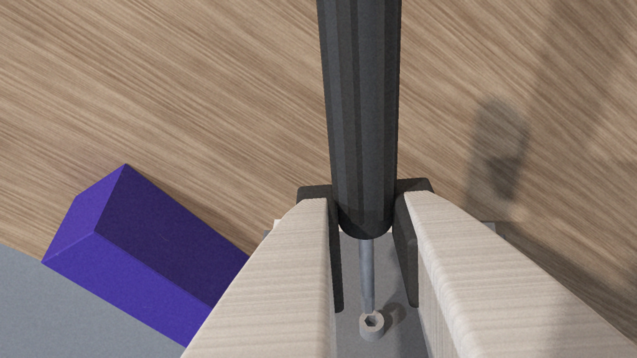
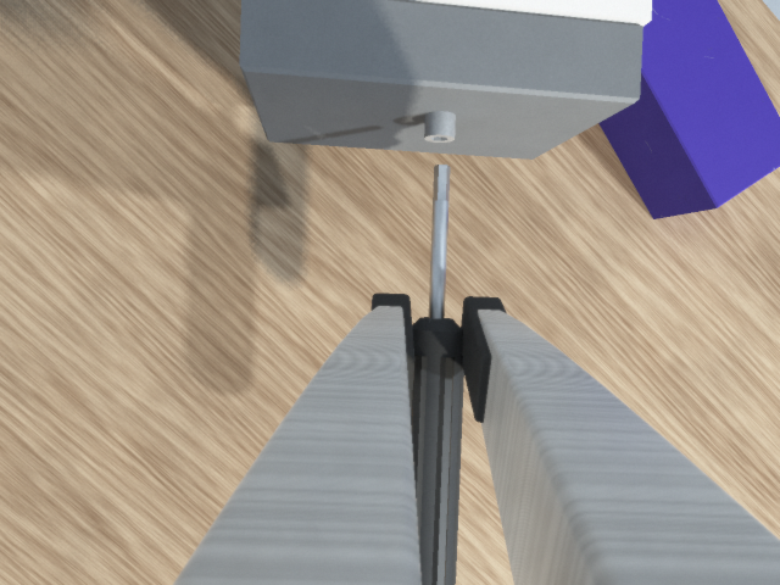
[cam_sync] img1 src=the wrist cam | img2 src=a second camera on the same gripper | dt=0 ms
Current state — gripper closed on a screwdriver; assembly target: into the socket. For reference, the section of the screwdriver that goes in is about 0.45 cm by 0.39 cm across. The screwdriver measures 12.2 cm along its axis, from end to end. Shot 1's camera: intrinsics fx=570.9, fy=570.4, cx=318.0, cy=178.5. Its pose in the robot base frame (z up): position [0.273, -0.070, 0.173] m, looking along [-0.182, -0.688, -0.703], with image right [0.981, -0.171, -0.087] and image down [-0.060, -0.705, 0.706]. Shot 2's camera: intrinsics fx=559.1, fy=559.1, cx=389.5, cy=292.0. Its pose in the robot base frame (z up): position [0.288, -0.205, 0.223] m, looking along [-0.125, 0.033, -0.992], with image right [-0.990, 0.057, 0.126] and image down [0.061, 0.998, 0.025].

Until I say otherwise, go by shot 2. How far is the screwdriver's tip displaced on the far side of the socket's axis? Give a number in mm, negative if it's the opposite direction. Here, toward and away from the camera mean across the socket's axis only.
0.1
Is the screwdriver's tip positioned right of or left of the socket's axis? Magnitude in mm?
Right, 1.1 mm
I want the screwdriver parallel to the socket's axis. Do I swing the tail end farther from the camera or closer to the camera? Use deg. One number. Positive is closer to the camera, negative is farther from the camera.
0
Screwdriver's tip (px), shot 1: x=368, y=309
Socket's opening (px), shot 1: x=371, y=320
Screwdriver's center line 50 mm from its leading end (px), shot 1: x=365, y=208
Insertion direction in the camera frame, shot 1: [0.08, 0.71, 0.70]
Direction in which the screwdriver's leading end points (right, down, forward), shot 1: [0.08, 0.71, 0.70]
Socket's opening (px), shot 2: x=439, y=138
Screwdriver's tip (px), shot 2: x=442, y=165
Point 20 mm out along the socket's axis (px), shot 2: x=436, y=210
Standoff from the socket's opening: 7.4 mm
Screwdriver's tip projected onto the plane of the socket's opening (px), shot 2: x=443, y=139
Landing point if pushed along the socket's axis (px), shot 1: x=368, y=321
